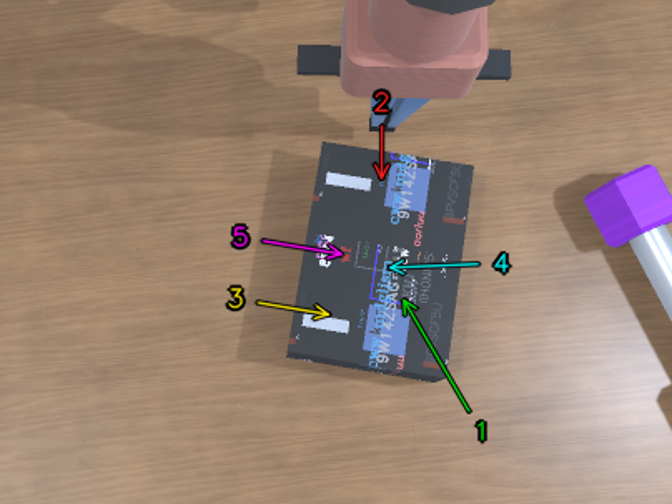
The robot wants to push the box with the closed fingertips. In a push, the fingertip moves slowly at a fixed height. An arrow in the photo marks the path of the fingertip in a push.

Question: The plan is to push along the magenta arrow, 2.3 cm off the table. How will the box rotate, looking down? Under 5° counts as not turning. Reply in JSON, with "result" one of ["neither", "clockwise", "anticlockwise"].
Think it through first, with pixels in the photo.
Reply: The push goes from (263, 240) to (341, 253).
In the photo, it goes mostly right.
The center of mass is at (378, 262).
The push's line passes through the center of mass.
Pushing right, through the center of mass, slides it with almost no turn.
Answer: {"result": "neither"}
